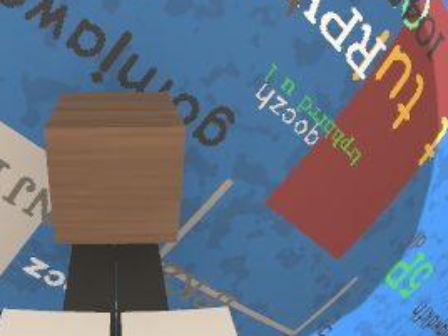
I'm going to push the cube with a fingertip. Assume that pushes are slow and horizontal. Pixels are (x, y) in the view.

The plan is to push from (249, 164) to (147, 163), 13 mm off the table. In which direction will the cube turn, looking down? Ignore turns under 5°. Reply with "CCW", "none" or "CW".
none
